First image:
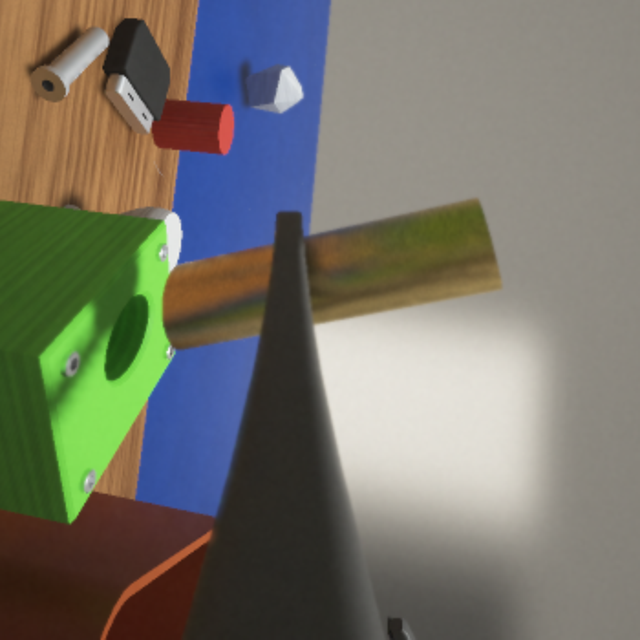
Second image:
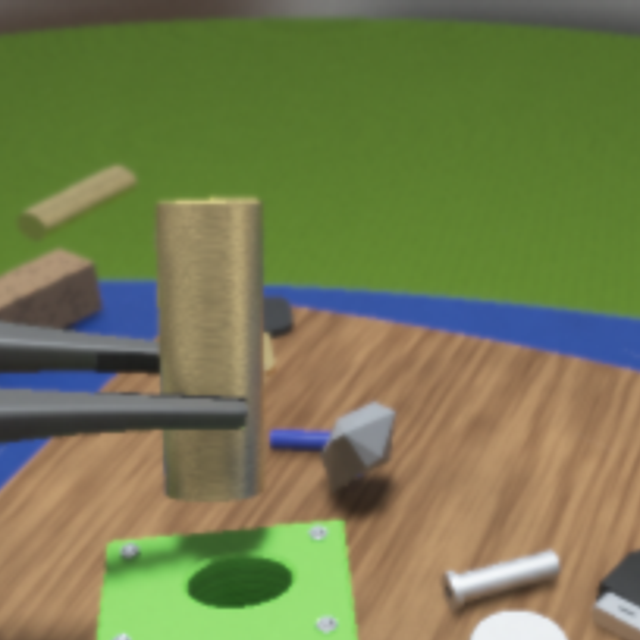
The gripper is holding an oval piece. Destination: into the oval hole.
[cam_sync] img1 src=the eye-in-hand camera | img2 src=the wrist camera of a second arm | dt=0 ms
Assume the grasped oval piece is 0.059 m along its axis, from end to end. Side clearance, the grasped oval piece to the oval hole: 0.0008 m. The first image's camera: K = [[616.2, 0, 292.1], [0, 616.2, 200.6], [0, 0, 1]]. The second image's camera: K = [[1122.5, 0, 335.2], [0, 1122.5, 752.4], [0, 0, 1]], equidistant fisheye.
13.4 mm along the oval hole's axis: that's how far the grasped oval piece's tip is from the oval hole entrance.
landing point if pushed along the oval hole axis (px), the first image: (118,296)
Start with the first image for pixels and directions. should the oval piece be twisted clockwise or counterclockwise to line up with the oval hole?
clockwise
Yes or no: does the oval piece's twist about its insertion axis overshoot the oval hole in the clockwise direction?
No
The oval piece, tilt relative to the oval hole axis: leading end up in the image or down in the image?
down
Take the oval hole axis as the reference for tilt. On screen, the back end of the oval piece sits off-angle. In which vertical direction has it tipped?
Up
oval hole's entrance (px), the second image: (239,578)
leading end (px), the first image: (182,305)
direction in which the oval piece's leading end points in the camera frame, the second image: [-0.01, 0.86, 0.52]
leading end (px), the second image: (215,491)
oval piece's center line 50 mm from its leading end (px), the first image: (438,252)
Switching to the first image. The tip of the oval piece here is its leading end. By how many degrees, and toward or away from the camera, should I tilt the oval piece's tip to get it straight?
8 degrees, toward the camera.
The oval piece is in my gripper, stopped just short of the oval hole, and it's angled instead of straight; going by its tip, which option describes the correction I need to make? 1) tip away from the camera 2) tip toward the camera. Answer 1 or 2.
2
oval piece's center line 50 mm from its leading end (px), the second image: (210,246)
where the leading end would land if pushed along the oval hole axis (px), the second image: (222,541)
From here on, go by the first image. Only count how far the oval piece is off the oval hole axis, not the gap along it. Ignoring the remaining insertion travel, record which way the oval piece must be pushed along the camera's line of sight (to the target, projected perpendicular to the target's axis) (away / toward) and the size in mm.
Away, 10.5 mm
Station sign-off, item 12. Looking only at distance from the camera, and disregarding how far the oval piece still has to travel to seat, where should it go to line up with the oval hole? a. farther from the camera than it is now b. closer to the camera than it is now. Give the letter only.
a
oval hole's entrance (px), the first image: (131,336)
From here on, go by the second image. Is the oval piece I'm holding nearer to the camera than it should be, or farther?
It's farther than it should be.
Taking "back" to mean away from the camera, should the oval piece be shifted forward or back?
forward
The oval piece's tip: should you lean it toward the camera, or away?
away
